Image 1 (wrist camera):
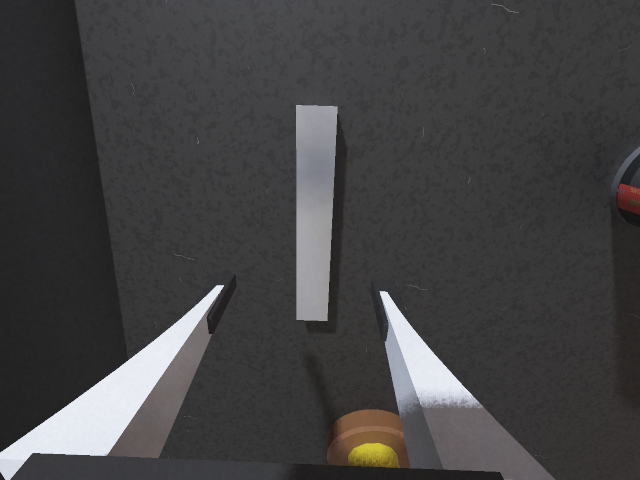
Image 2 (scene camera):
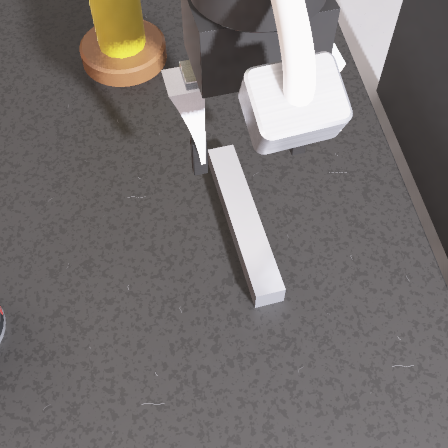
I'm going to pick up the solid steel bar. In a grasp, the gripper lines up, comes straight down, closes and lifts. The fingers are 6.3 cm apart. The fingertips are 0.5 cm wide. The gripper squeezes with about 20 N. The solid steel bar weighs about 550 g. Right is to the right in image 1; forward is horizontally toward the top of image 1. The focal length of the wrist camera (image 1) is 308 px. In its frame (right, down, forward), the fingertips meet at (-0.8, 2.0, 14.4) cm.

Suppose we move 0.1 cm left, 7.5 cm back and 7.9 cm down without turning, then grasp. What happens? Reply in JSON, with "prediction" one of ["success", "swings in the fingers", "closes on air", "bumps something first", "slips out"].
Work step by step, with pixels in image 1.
Open fingertips: (271, 309) and (350, 312)
Their height above the table: 0.9 cm
Way in: clear.
The fingers overlap it by 1.1 cm from their tips.
Width at the pads: 2.3 cm
Once gripped, the pads press on it head-on.
Weight: about 550 g
Center of mass: (314, 223), 7.5 cm horizontally from the middle of where it's gripped
That's more twist than the pads can resist.
Answer: {"prediction": "swings in the fingers"}

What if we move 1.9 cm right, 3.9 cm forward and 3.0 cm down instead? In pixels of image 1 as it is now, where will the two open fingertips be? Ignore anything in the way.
(280, 183) and (405, 188)

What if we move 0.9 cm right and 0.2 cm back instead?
(255, 284) and (389, 289)

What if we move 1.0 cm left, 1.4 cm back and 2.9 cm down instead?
(235, 274) and (345, 278)

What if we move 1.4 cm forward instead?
(232, 253) and (372, 258)
